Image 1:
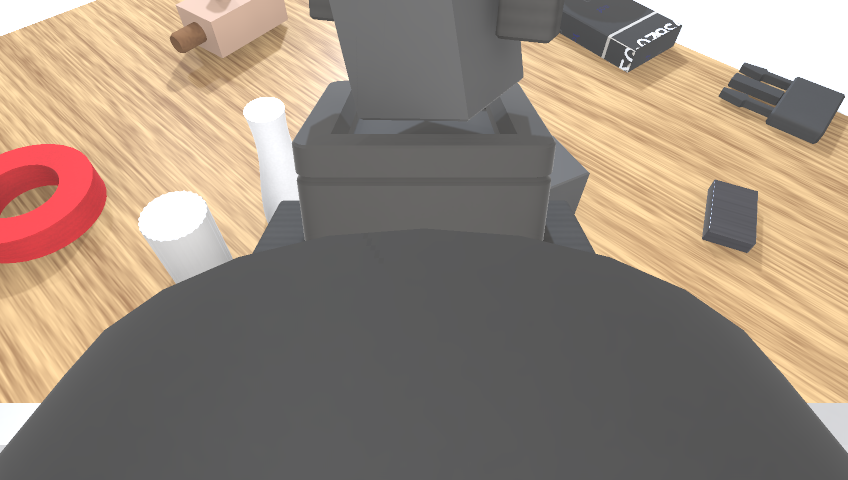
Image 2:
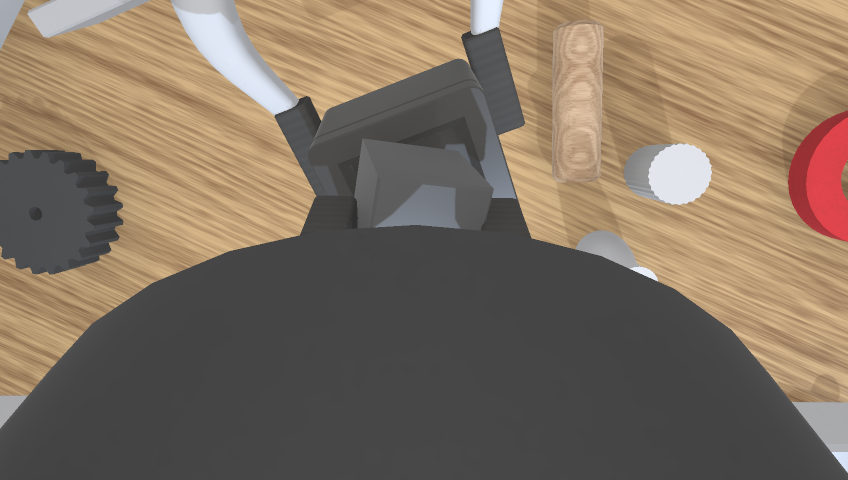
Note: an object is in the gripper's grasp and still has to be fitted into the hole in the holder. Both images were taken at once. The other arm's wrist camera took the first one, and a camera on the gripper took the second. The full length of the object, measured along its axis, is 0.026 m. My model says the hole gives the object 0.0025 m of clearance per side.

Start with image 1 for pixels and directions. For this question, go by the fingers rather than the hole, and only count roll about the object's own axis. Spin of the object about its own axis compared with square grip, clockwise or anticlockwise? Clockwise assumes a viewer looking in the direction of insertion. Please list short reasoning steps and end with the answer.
Across its leading end, its midline runs from (396, 100) to (496, 99)
Square in the fingers, that would run from (391, 103) to (499, 96)
So it's rolled about 10° clockwise
Final answer: Clockwise
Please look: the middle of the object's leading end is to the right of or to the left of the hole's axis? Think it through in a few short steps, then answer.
Leading end at (443, 99), hole at (424, 107)
Gap along the axis ≈ 2.8 mm
Pushed straight in, it lands at (442, 114)
Its miss has a component of 18.9 px to the right
Scale that way ≈ 5.3 px/mm
Offset = 18.9 / 5.3 = 3.6 mm
Final answer: Right
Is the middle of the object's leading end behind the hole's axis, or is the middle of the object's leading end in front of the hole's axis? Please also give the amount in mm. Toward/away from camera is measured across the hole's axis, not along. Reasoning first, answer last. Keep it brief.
Image 1: leading end at (443, 99), hole at (424, 107)
Image 2: leading end at (402, 190), hole at (423, 198)
Let g be the gap along the axis, d the offset away from image 1's camera, and s the offset to the right in image 1
s ≈ 3.6 mm
In image 1 it looks 1.3 mm out along the axis: 0.96 g + 0.28 d = 1.3
In image 2 it looks -2.3 mm out along the axis: 0.43 g + 0.88 d + 0.22 s = -2.3
Solving: g = 2.8 mm, d = -4.9 mm
Final answer: 4.9 mm in front
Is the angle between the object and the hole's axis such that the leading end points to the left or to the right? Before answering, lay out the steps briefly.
Leading end at (443, 99)
10 mm back along its center line: (433, 42)
If it were straight, that would be at (444, 41)
The difference has a component of 10.4 px to the left
At about 5.82 px/mm, that's 10.4 / 5.82 = 1.8 mm
Its tail end leans asin(1.8 / 10) = 10° that way, so its leading end points to the right
Final answer: Right
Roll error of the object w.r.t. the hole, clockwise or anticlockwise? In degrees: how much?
32° clockwise
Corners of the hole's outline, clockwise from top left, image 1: (360, 89), (487, 89), (503, 130), (344, 130)
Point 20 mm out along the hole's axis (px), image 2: (427, 239)
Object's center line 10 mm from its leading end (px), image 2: (410, 206)
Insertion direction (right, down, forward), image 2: [-0.04, -0.50, 0.87]
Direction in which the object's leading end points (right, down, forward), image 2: [-0.21, -0.43, 0.88]
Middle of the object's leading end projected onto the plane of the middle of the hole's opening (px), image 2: (402, 185)
